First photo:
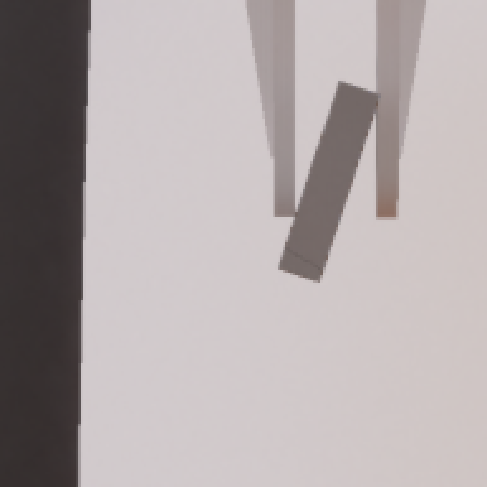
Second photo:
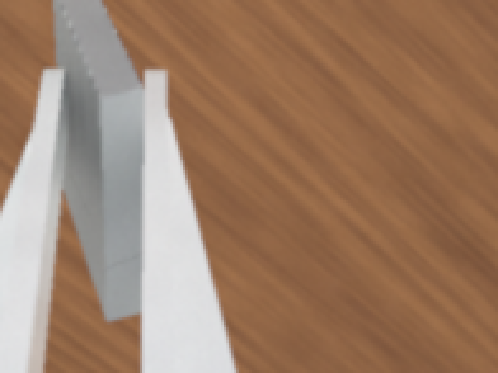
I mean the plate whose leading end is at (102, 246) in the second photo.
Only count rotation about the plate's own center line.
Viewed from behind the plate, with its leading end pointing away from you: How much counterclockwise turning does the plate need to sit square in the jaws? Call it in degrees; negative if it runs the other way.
-18
